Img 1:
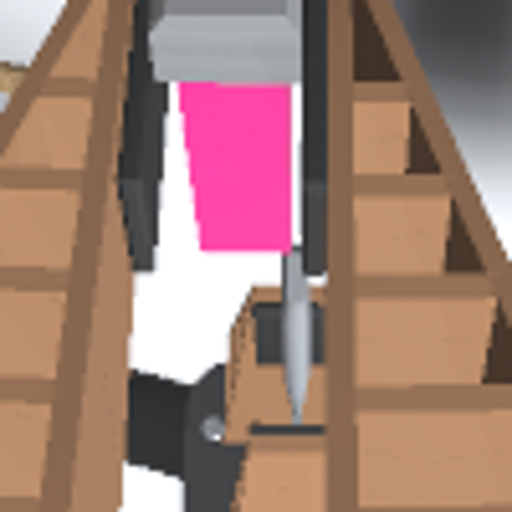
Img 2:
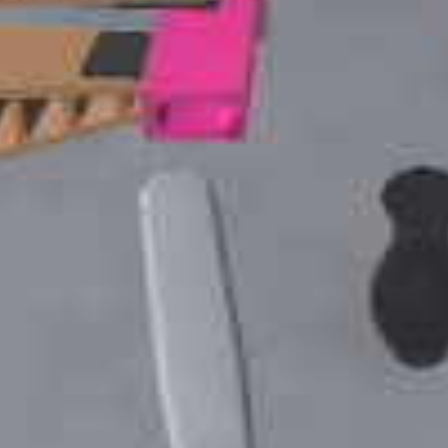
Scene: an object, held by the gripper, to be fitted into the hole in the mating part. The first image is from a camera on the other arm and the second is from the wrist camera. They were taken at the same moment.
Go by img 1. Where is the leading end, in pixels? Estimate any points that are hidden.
[295, 277]
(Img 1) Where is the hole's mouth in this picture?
[247, 182]
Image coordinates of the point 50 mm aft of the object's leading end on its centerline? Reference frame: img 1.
[296, 358]
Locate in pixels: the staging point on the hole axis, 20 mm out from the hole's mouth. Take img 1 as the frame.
[253, 260]
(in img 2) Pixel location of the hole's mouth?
[192, 116]
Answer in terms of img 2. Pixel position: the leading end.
[174, 177]
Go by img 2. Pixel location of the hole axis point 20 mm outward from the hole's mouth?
[180, 185]
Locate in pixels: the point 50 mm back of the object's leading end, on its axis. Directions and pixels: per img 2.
[208, 414]
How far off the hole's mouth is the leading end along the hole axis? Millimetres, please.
24.9 mm
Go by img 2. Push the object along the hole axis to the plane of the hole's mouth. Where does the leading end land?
[190, 90]
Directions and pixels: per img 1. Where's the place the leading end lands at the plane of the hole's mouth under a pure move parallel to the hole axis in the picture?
[292, 183]
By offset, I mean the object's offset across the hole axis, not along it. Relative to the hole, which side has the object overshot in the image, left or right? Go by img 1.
Right
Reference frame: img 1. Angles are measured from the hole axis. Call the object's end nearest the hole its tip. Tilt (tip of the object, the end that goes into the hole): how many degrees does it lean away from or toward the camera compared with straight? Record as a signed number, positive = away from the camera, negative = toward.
-10.0°
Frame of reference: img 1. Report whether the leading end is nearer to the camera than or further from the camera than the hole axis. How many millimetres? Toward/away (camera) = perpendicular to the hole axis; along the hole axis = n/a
nearer, 0.4 mm
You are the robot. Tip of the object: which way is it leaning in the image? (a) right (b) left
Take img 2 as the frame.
b
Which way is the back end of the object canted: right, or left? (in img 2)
It's canted right.
